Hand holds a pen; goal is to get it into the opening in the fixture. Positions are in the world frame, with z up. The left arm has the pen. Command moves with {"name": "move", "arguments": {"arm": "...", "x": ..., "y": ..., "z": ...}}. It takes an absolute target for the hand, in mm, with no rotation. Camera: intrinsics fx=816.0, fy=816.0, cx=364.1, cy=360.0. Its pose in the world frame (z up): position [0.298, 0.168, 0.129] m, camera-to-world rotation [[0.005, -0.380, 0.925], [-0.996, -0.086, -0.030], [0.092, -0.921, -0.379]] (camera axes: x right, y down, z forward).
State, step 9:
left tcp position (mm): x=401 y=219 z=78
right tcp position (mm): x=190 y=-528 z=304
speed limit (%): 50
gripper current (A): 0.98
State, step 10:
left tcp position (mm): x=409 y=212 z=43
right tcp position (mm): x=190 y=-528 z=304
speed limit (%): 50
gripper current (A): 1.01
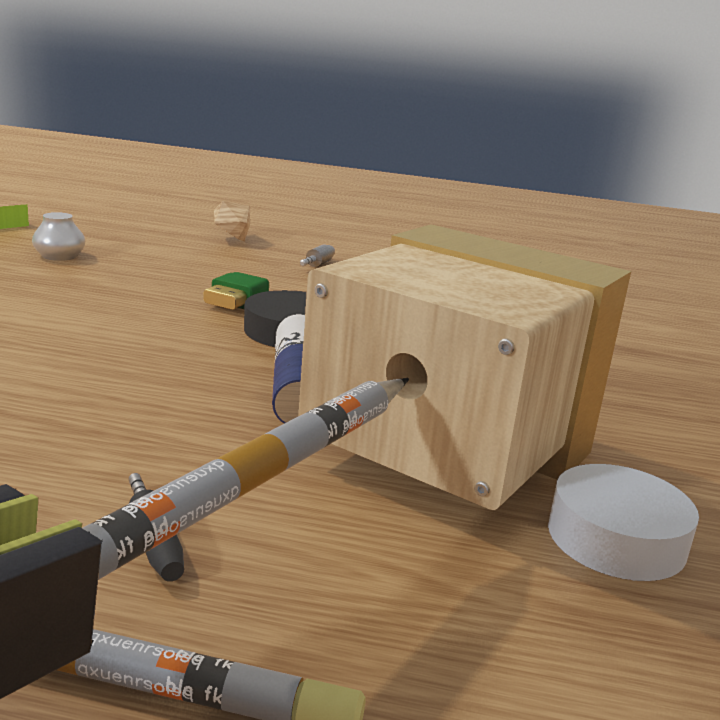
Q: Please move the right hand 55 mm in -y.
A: {"name": "move", "arguments": {"arm": "right", "x": 190, "y": -583, "z": 304}}

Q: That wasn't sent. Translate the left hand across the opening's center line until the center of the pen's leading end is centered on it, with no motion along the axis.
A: {"name": "move", "arguments": {"arm": "left", "x": 410, "y": 213, "z": 43}}
